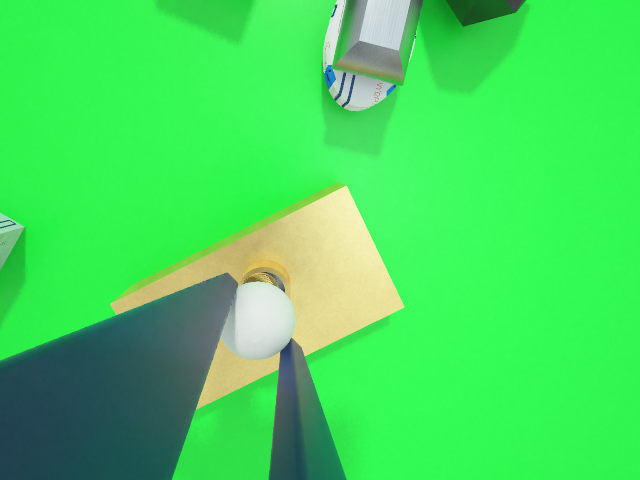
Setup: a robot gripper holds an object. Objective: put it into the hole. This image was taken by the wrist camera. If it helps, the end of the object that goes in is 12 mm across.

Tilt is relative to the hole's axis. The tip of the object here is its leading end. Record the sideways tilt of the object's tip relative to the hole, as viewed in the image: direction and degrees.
Left, 1.7°

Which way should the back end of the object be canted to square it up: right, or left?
It should be canted left.

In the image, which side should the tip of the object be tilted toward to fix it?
Right

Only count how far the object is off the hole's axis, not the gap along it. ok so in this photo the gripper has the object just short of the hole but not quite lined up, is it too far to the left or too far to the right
too far to the left

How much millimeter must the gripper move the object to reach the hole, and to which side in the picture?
1.3 mm to the right

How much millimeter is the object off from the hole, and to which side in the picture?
1.3 mm to the left

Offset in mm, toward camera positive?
0.8 mm
